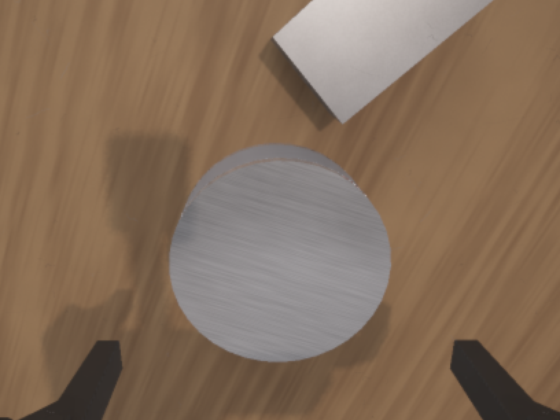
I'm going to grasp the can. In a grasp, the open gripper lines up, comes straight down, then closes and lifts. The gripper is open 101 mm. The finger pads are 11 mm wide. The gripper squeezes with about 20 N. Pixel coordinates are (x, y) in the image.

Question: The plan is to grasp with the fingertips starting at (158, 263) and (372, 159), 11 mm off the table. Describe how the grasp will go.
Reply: It's held firmly, and lifts cleanly.
